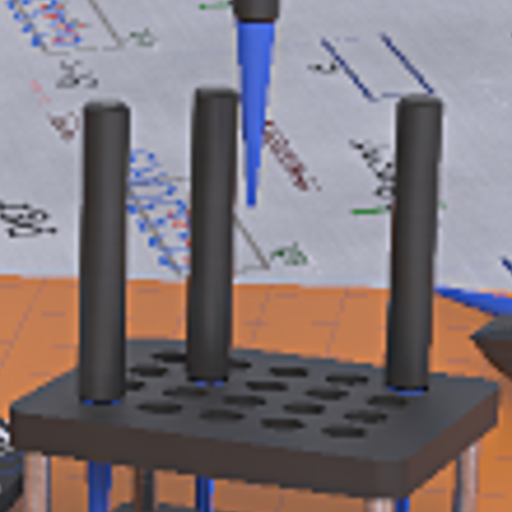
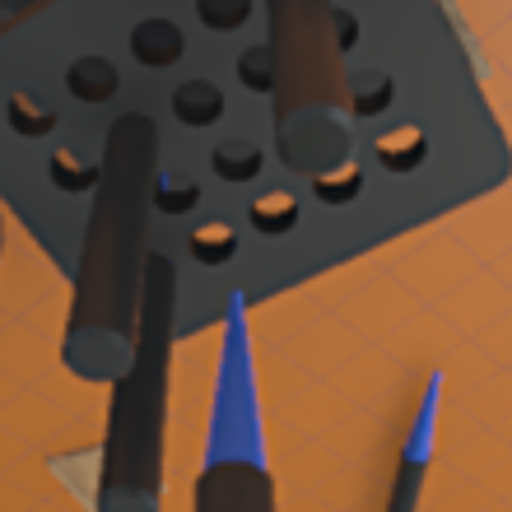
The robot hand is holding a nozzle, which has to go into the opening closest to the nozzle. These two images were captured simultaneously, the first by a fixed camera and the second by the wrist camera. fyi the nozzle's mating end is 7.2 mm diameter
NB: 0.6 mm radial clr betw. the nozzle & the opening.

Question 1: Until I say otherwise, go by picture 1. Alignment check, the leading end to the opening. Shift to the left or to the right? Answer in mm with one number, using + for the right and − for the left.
0

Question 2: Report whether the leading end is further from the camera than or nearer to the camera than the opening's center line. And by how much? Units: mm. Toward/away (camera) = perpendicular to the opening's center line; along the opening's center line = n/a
0 mm

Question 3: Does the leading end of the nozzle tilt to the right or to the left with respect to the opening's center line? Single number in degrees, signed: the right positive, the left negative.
0

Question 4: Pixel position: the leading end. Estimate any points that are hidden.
(251, 207)

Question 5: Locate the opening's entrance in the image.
(244, 400)

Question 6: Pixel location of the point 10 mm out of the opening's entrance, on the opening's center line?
(246, 348)

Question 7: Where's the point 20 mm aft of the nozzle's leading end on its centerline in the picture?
(253, 97)

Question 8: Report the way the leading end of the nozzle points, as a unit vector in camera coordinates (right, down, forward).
[-0.03, 0.94, 0.34]

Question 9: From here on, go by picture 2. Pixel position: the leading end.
(236, 294)

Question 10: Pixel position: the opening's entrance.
(236, 160)

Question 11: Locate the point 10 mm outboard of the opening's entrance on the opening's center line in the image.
(236, 192)

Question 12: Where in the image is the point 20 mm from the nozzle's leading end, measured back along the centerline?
(235, 396)

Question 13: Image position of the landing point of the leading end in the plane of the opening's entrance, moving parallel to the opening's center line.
(236, 159)

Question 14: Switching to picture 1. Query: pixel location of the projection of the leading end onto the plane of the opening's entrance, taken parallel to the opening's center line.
(244, 400)
